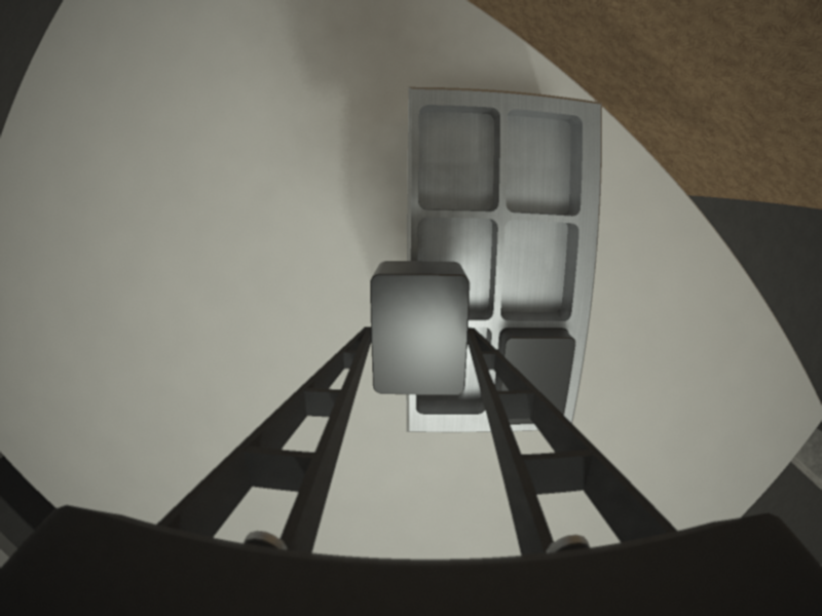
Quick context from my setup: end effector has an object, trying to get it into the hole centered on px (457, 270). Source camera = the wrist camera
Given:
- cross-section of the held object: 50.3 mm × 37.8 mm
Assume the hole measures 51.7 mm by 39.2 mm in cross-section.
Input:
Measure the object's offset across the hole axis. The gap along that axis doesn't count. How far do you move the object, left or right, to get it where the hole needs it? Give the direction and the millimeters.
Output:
18.4 mm right

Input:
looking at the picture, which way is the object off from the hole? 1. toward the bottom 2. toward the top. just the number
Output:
1

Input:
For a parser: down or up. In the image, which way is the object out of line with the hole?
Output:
down

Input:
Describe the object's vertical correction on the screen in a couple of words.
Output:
Move it up
